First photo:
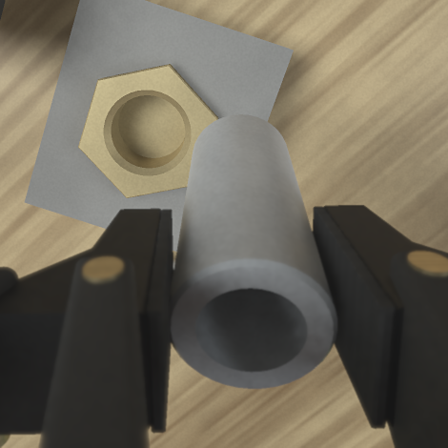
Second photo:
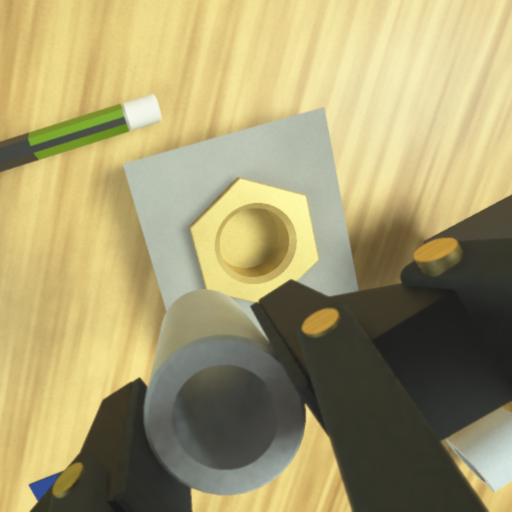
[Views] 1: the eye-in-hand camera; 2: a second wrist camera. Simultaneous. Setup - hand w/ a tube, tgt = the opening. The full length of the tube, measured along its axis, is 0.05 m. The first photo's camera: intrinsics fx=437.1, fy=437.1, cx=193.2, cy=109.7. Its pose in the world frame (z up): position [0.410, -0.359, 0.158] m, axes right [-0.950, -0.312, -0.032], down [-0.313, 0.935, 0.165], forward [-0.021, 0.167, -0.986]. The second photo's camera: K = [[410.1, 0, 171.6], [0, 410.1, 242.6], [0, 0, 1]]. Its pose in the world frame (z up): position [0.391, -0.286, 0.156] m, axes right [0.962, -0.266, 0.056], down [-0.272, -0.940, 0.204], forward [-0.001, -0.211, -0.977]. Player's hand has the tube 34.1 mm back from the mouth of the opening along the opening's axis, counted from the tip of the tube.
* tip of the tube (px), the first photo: (240, 158)
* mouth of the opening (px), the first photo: (147, 133)
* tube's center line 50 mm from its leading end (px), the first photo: (250, 329)
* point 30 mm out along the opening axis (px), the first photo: (131, 159)
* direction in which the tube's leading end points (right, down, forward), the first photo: [0.07, -0.36, 0.93]
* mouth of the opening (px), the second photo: (256, 244)
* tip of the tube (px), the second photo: (204, 332)
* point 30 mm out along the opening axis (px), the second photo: (284, 267)
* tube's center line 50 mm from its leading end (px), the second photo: (224, 416)
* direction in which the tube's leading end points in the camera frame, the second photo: [0.02, -0.02, 1.00]
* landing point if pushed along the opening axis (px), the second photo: (191, 291)
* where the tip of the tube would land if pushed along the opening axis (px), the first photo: (232, 129)

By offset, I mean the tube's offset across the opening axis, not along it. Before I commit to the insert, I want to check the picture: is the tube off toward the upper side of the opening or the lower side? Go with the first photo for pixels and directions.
It's off toward the upper side in the picture.

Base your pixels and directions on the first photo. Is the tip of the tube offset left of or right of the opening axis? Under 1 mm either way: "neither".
right

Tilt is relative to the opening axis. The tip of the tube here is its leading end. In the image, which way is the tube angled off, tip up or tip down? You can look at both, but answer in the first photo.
Tip up

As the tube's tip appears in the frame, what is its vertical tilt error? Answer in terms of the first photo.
Tip tilted up

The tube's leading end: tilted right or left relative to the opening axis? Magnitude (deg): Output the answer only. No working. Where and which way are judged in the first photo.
right, 2°

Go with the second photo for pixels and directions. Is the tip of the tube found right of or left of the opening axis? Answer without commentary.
left

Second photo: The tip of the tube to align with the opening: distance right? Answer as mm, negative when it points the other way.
21.8
